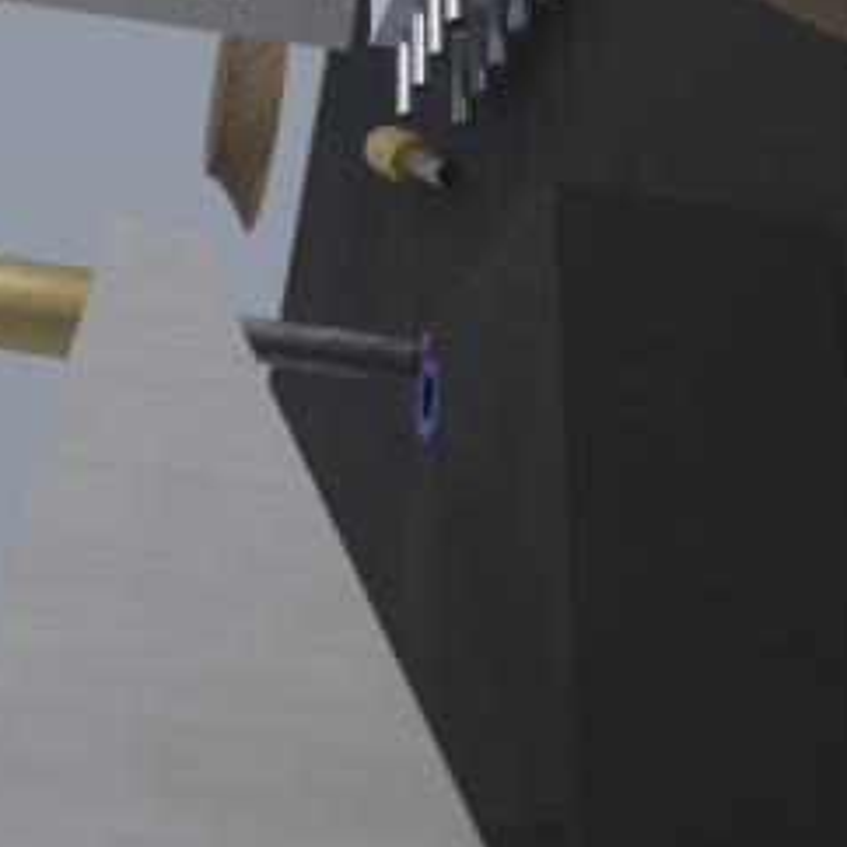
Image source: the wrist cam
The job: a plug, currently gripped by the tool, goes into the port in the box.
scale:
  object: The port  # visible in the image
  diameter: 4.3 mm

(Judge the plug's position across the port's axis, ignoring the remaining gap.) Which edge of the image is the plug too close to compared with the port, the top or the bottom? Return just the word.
top
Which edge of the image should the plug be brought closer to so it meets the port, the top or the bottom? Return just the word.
bottom
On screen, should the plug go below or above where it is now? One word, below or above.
below
